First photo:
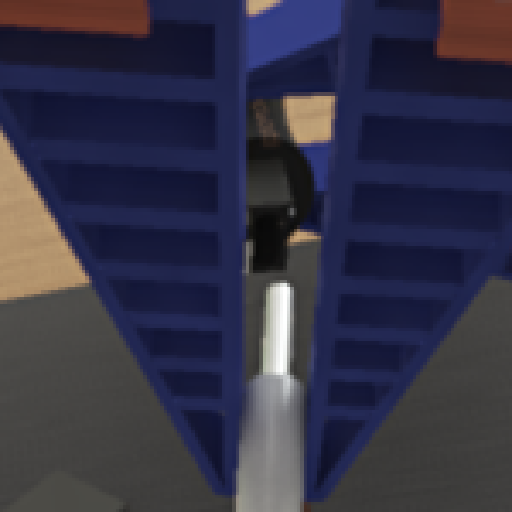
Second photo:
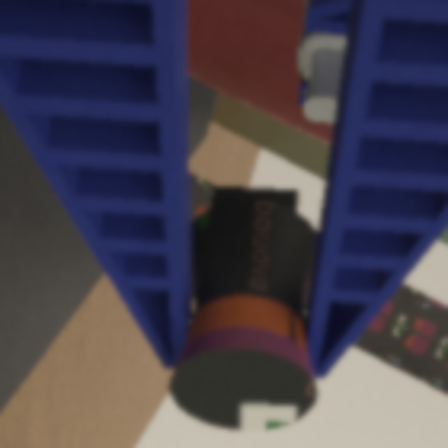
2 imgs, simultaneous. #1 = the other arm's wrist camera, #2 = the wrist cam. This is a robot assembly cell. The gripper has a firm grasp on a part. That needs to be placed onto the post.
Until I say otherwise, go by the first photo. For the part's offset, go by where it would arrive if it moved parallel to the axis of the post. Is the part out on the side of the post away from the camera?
Yes

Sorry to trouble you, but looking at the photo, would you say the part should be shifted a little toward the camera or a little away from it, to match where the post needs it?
toward

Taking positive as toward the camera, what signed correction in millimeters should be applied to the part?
+11.8 mm

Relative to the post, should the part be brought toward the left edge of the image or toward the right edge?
It should be brought toward the right edge.

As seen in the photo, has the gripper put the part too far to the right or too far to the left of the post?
It has put it too far to the left.

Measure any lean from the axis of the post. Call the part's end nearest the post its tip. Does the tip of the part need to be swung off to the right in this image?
No.

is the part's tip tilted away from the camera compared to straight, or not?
yes
